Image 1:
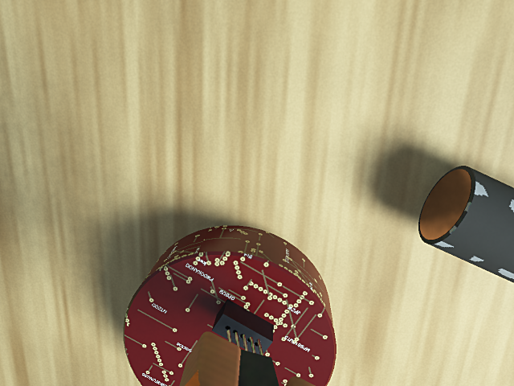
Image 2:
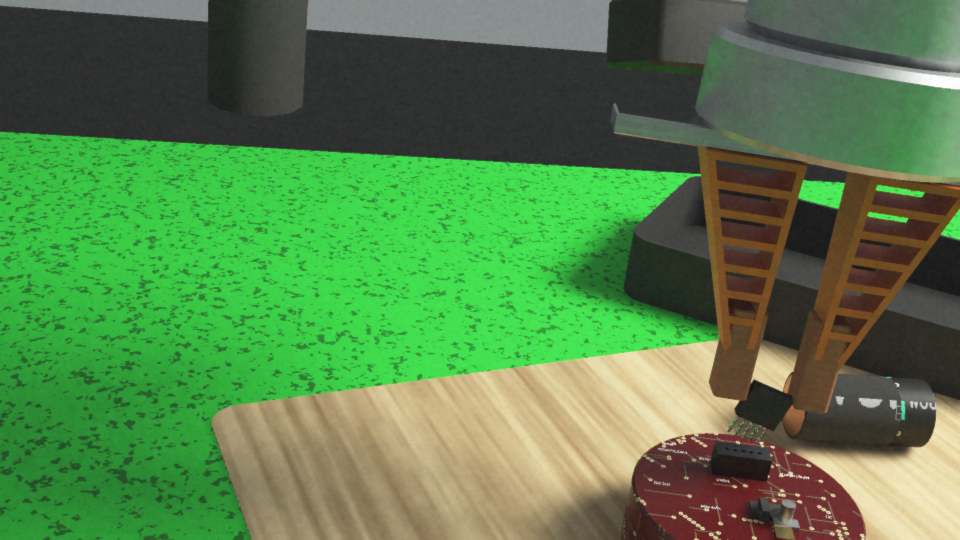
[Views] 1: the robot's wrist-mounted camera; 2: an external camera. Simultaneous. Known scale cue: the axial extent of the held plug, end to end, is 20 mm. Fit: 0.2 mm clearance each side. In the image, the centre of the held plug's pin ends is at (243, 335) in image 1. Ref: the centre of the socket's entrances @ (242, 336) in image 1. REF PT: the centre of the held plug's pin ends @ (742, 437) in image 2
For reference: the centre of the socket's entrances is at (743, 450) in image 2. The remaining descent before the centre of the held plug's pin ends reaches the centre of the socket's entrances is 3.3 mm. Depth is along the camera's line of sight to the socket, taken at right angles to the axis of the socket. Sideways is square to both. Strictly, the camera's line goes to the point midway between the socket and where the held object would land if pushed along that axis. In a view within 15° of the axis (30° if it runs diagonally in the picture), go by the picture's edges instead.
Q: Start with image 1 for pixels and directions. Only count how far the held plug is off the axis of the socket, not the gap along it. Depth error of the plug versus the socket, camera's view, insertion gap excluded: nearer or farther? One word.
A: nearer
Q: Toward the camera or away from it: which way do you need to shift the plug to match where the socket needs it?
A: Away
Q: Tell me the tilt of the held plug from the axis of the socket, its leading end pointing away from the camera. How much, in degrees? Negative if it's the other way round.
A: -7
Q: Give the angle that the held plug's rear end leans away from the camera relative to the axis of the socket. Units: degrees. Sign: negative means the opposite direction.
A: 7
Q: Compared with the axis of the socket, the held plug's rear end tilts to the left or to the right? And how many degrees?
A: right, 17 degrees
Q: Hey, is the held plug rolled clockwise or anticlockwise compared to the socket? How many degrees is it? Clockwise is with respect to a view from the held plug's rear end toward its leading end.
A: anticlockwise, 1 degree
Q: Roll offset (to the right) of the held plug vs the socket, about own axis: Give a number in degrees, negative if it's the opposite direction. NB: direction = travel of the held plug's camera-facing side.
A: -1
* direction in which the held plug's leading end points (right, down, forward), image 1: [-0.18, -0.44, 0.88]
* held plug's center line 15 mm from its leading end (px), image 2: (766, 401)
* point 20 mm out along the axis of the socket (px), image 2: (756, 397)
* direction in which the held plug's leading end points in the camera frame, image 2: [-0.40, 0.82, 0.41]
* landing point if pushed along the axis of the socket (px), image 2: (740, 445)
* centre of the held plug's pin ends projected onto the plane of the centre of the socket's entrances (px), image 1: (244, 328)
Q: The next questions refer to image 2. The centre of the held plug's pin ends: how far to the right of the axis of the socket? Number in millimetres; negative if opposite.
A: -1
